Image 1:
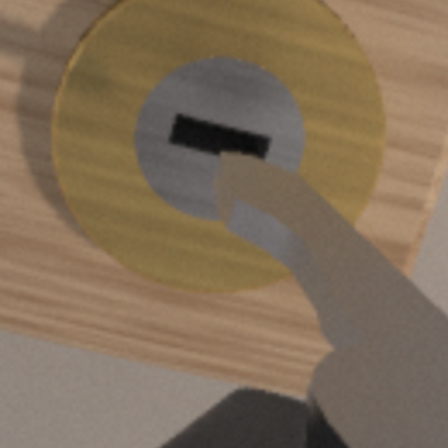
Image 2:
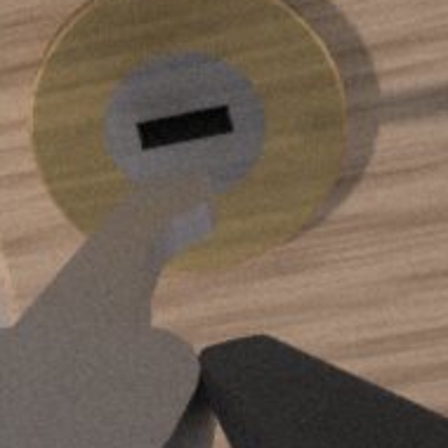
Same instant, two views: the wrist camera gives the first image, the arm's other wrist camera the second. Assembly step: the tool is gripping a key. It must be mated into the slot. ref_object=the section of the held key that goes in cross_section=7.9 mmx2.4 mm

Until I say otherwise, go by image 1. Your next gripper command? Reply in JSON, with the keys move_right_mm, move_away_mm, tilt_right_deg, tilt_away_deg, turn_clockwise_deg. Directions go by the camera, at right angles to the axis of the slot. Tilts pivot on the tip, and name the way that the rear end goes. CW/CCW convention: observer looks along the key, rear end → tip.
{"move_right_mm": -0.5, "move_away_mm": 1.1, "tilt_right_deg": -16, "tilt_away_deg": -9, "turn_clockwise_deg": 2}
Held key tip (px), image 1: x=232, y=168
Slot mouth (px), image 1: x=219, y=140
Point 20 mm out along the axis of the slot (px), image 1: x=235, y=228
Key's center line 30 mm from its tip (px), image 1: x=433, y=380
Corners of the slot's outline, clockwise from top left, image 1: x=176, y=112, x=272, y=137, x=263, y=166, x=167, y=142
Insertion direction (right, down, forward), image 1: [-0.19, -0.24, 0.95]
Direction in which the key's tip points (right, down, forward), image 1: [-0.48, -0.33, 0.82]
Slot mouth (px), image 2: x=184, y=127
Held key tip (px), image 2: x=195, y=179
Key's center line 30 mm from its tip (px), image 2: x=60, y=361
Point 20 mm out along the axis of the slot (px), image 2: x=200, y=206
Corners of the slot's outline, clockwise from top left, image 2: x=135, y=122, x=227, y=104, x=234, y=132, x=142, y=150
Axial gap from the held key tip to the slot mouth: 11 mm
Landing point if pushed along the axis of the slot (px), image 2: x=187, y=140
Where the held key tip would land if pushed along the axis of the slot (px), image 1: x=224, y=126
